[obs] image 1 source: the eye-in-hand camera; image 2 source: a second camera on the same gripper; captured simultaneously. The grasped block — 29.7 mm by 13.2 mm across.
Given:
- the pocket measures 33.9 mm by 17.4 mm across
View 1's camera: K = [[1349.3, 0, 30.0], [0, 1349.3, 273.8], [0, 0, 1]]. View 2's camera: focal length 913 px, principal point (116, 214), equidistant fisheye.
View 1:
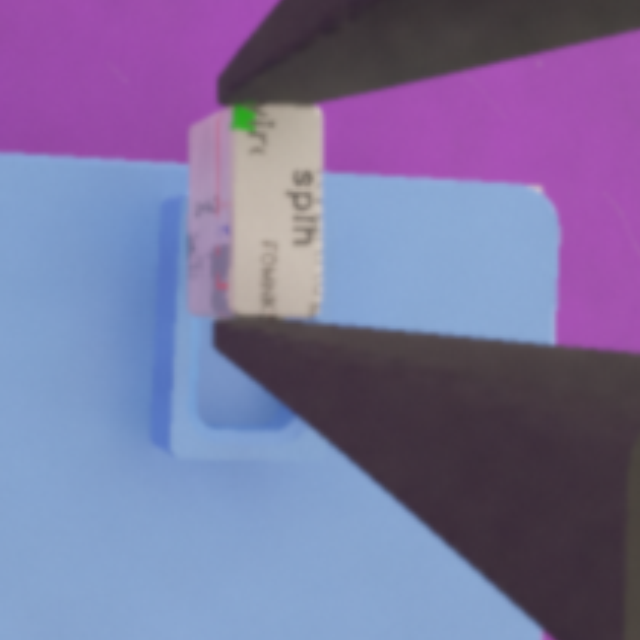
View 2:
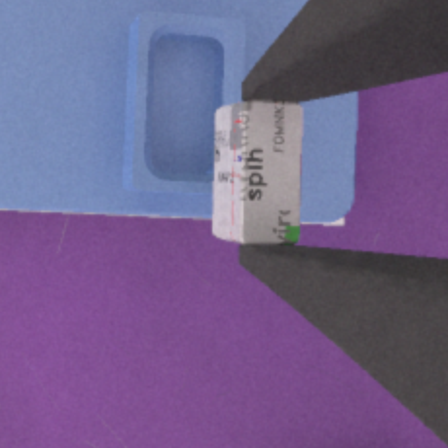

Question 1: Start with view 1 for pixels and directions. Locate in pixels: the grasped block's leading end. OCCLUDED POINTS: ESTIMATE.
(228, 220)

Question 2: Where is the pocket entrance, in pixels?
(254, 328)

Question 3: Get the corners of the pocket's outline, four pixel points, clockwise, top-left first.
(208, 222), (309, 227), (300, 433), (198, 430)

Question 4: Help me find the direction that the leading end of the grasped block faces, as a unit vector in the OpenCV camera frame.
[-0.17, 0.03, 0.99]

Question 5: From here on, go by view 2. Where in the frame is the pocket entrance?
(190, 102)

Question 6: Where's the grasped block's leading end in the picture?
(241, 172)

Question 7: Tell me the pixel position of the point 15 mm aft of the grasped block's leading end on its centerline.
(262, 172)

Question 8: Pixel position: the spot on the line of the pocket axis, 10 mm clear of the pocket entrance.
(200, 97)

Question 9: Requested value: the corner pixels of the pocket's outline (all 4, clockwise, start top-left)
(157, 30), (227, 36), (222, 175), (151, 171)

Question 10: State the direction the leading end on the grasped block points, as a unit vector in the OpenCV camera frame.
[-0.17, -0.04, 0.98]

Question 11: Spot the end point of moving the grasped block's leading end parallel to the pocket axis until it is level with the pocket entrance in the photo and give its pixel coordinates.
(225, 174)

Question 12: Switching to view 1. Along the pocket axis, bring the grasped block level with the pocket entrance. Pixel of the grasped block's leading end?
(203, 223)

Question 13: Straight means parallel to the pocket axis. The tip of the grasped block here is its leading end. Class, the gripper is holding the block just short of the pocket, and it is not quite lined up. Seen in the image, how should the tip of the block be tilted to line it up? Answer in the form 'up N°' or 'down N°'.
up 2°

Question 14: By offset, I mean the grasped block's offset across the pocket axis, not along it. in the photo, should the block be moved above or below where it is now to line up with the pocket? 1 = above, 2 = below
2

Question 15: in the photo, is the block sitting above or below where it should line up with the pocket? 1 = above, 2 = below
1

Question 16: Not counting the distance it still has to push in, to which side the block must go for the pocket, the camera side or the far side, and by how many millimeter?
To the far side, 9.2 mm.

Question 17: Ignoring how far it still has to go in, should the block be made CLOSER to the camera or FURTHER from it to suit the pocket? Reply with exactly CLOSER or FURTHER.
FURTHER

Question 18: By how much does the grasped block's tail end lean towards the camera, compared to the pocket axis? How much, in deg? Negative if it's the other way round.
0

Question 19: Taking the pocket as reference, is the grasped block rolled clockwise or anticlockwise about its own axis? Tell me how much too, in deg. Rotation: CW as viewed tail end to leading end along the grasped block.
1° anticlockwise

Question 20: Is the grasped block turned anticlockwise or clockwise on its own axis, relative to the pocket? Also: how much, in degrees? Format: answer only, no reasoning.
1° anticlockwise
